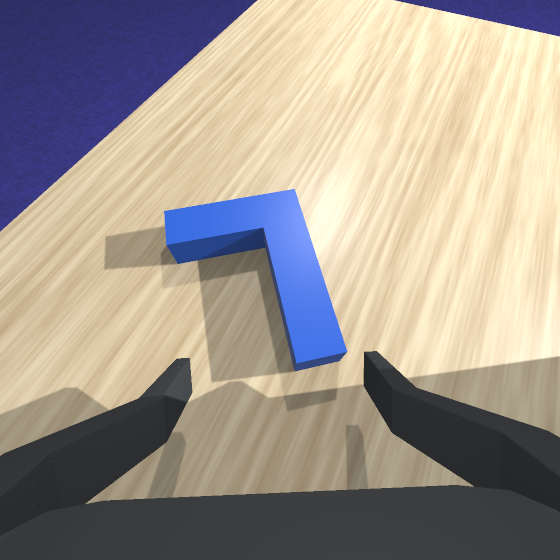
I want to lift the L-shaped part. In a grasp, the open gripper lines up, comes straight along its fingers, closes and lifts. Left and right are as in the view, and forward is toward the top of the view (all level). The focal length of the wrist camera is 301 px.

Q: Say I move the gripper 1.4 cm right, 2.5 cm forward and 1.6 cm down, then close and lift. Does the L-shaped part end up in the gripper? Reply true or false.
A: true

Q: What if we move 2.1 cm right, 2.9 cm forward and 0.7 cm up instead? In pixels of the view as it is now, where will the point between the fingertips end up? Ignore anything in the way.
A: (329, 298)

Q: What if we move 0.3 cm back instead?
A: (277, 380)

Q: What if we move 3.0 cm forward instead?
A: (279, 301)
